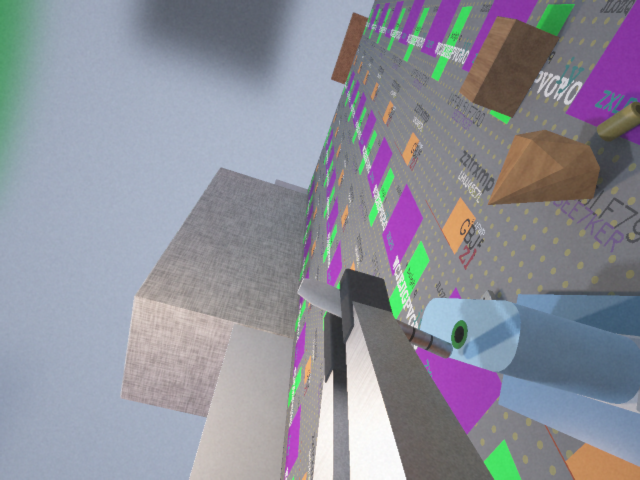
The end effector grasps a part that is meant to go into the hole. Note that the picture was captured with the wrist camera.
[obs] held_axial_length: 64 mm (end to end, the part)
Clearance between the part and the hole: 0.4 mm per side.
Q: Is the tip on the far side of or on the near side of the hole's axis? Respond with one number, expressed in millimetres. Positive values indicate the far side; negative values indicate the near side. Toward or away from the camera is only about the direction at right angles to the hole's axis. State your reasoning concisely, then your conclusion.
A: Tip at (449, 351), hole at (459, 334)
Gap along the axis ≈ 4.1 mm
Pushed straight in, it lands at (459, 354)
Its miss has a component of 4.2 px to the near side
Scale that way ≈ 1.38 px/mm
Offset = 4.2 / 1.38 = 3.0 mm
Final answer: -3.0
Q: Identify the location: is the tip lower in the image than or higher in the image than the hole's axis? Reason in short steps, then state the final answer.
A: Tip at (449, 351), hole at (459, 334)
Gap along the axis ≈ 4.1 mm
Pushed straight in, it lands at (459, 354)
Its miss has a component of 19.2 px toward the bottom of the picture
Scale that way ≈ 2.56 px/mm
Offset = 19.2 / 2.56 = 7.5 mm
Final answer: lower
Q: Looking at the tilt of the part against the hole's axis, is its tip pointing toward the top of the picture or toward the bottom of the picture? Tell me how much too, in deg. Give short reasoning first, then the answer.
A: Tip at (449, 351)
50 mm back along its center line: (333, 300)
If it were straight, that would be at (328, 318)
The difference has a component of 19.2 px toward the top of the picture
At about 2.68 px/mm, that's 19.2 / 2.68 = 7.2 mm
Its tail end leans asin(7.2 / 50) = 8° that way, so its tip points toward the bottom of the picture
Final answer: down, 8°
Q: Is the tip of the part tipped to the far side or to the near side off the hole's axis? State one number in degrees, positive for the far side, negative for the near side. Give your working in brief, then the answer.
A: If it were straight, the part would be seen about 60° from end-on
It's seen about 66° from end-on
Its tail end leans 66 - 60 = 6° to the far side, so its tip points to the near side
Final answer: -6
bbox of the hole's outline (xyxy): [454, 325, 464, 343]
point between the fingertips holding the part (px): (353, 299)
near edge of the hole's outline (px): (463, 335)
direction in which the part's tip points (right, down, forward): [0.91, 0.41, 0.03]
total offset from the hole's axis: 8.1 mm
